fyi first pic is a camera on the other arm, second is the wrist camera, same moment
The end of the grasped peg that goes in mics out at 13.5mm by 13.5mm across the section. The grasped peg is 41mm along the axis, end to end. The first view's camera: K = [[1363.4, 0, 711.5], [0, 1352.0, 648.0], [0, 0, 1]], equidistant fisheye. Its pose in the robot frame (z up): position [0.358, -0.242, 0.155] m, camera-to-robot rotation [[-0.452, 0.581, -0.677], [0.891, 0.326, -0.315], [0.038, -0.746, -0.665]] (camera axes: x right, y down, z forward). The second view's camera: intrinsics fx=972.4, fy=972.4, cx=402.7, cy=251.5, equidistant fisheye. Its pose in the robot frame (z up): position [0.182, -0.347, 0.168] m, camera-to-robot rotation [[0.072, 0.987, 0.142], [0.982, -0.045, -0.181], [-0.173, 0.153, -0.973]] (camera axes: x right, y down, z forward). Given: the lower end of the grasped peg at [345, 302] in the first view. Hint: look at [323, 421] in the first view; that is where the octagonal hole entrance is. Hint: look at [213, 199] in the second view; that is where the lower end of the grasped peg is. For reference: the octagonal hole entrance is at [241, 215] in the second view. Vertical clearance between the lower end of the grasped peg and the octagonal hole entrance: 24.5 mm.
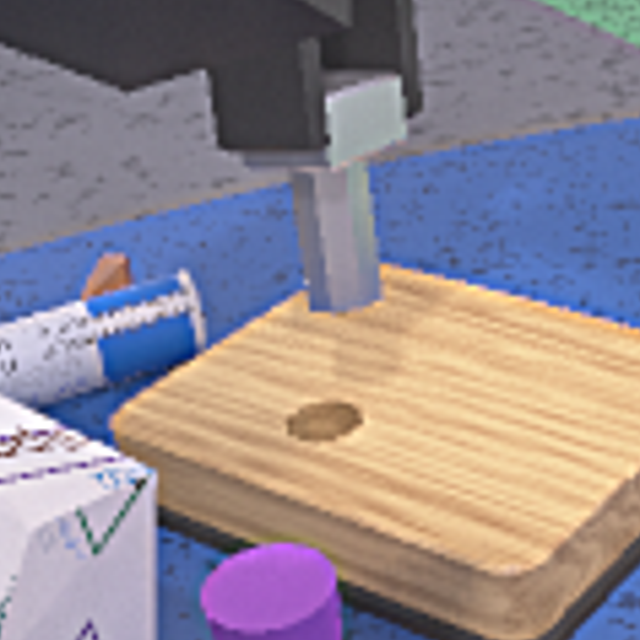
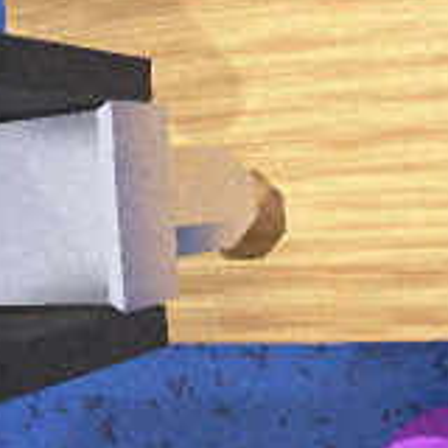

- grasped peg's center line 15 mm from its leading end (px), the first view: [334, 224]
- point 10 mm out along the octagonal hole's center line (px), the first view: [317, 376]
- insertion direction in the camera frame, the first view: [-0.04, 0.75, 0.66]
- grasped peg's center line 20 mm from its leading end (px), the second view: [136, 204]
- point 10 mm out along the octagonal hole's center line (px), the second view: [220, 223]
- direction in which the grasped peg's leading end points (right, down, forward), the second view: [0.28, -0.08, 0.96]
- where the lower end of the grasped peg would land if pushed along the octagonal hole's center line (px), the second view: [268, 183]
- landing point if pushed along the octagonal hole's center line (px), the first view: [359, 415]

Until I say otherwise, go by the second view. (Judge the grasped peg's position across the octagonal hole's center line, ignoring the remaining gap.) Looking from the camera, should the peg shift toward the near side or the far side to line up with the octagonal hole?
Far side

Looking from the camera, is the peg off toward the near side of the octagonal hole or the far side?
Near side

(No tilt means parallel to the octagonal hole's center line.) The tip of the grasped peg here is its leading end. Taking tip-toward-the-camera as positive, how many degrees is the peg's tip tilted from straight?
5.0 degrees

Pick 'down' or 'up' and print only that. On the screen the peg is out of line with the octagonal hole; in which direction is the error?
up

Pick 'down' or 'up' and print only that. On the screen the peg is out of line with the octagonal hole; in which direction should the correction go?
down

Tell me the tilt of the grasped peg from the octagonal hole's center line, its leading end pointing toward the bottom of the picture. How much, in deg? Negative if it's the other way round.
5.7

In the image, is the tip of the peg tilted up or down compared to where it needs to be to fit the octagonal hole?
down

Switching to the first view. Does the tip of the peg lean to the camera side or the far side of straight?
It leans to the camera side, by 7.4°.
